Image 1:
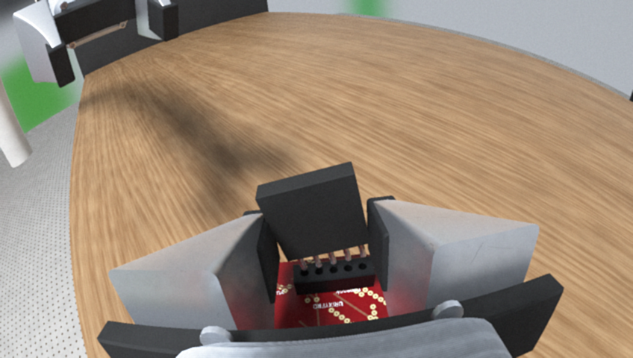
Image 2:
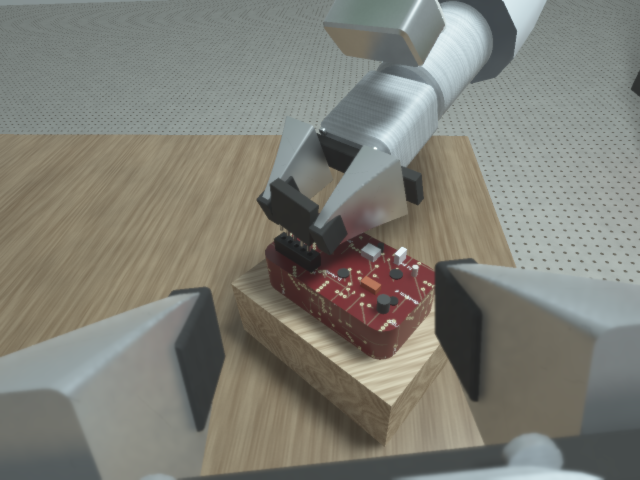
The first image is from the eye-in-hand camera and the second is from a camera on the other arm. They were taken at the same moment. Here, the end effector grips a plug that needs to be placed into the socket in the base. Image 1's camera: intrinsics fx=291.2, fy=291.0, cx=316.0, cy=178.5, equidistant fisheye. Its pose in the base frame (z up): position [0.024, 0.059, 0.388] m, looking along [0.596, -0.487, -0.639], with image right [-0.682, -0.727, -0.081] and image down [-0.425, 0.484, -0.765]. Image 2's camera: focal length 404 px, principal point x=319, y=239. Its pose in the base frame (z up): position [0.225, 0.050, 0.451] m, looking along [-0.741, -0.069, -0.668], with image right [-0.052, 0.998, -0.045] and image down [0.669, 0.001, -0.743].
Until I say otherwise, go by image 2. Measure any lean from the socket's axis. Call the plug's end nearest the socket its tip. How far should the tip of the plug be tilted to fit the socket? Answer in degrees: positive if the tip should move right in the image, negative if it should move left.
+3°
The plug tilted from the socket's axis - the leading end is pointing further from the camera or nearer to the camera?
Further
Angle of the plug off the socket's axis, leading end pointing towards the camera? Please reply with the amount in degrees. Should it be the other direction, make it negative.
-11
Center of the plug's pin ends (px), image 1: x=333, y=261
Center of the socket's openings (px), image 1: x=333, y=269
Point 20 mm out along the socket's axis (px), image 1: x=331, y=233
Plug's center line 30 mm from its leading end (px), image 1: x=308, y=194
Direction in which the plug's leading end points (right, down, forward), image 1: [0.26, 0.79, 0.56]
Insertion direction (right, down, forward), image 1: [0.08, 0.77, 0.64]
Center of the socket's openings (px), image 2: x=296, y=245
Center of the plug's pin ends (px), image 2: x=295, y=239
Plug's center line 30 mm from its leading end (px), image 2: x=293, y=201
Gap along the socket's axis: 4.3 mm
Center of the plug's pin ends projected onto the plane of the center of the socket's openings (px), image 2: x=295, y=245
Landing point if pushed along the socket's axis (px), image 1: x=334, y=268
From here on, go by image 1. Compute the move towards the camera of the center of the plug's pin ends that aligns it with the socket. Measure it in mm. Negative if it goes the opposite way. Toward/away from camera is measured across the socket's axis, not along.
0.3
